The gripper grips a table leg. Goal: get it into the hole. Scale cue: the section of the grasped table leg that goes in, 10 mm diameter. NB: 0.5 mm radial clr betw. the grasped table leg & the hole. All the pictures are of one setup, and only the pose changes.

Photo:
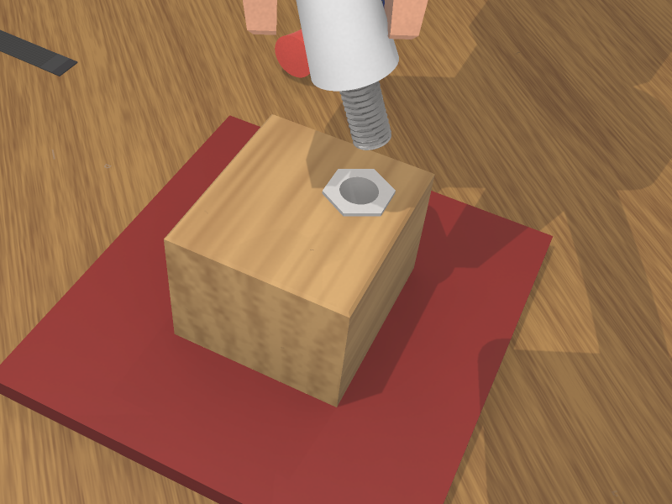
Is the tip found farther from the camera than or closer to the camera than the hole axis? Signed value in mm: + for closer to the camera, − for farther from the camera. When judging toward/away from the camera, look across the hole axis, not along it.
6.7

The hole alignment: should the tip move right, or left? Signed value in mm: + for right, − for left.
-1.7
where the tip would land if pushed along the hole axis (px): [362, 208]
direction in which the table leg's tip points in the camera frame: [0.24, 0.75, 0.62]

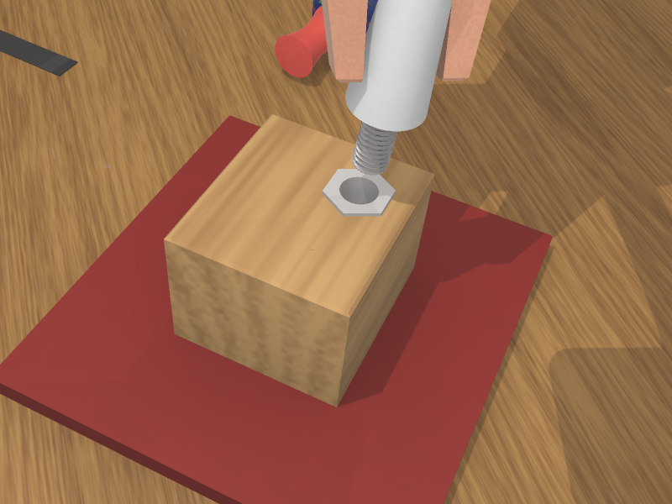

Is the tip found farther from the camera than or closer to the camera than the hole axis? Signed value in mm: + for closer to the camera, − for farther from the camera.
-1.5

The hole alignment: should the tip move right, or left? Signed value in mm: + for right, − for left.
-1.7
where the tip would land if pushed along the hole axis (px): [365, 187]
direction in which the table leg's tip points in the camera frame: [-0.18, 0.66, 0.73]

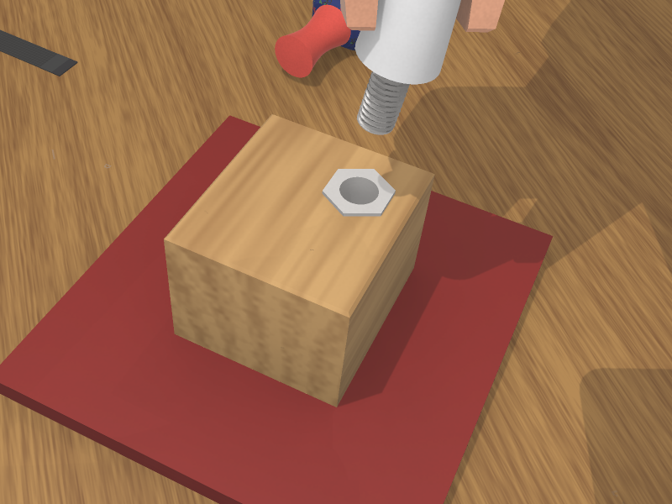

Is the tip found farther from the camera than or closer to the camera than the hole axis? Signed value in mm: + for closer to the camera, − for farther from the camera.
0.6

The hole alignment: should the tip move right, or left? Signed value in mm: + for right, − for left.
-1.7
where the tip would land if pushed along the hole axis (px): [365, 192]
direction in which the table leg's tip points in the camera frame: [-0.23, 0.66, 0.71]

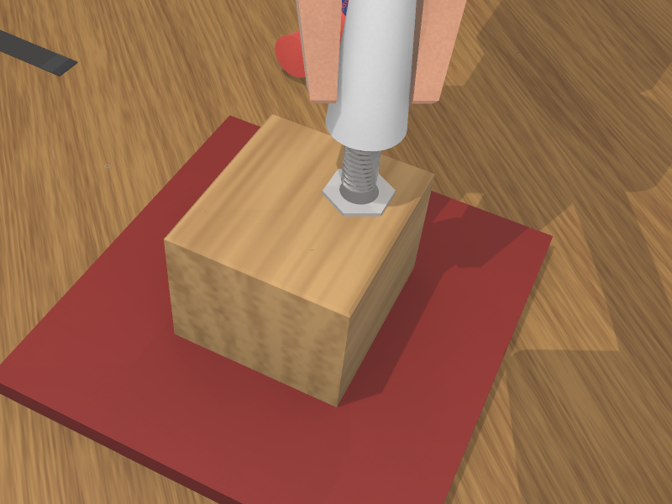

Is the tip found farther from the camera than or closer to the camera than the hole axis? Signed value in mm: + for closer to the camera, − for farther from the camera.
-1.4

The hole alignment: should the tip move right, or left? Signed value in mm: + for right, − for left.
0.5
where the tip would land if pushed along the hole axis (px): [358, 186]
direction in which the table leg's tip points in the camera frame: [-0.07, 0.67, 0.74]

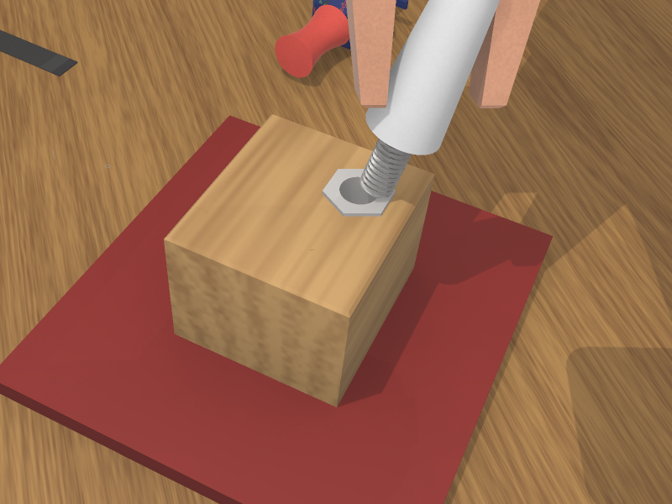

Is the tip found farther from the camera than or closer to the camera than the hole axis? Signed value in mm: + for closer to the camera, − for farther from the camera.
-0.8

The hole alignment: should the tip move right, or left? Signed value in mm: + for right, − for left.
-4.3
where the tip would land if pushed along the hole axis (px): [374, 190]
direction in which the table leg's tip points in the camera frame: [-0.33, 0.70, 0.64]

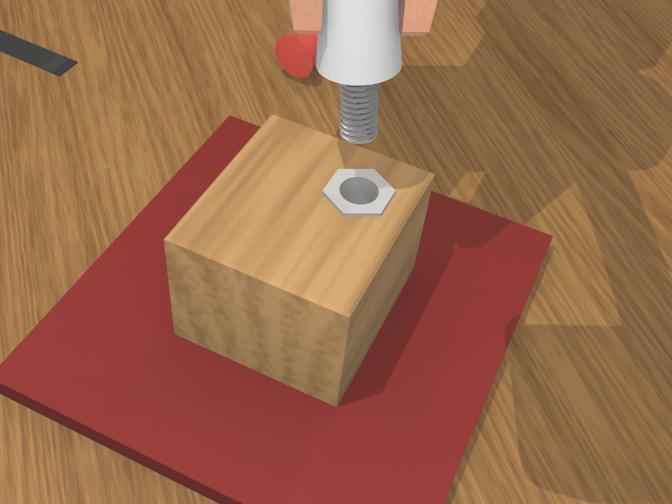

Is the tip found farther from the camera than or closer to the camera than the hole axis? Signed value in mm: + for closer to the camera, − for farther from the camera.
-1.7

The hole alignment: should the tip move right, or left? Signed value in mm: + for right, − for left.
2.0
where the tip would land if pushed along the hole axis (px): [352, 185]
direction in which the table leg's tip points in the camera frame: [0.02, 0.76, 0.65]

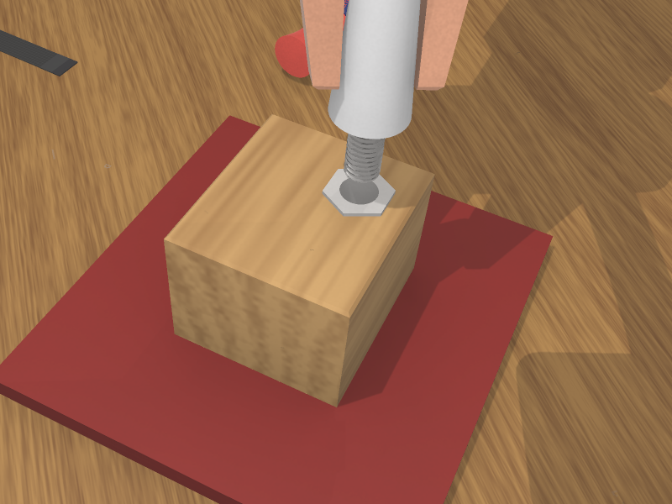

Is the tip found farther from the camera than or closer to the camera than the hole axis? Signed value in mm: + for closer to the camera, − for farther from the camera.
0.0

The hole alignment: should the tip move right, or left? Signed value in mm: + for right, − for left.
0.0
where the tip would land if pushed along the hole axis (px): [359, 190]
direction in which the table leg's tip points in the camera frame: [-0.07, 0.67, 0.74]

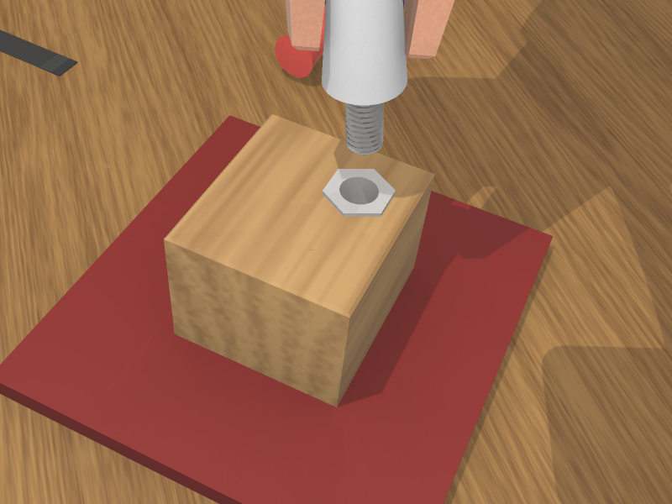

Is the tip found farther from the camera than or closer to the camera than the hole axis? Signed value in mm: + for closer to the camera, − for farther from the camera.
-1.9

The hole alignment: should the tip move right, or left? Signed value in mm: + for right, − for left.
0.2
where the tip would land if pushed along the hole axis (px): [358, 185]
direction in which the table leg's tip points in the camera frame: [0.03, 0.68, 0.73]
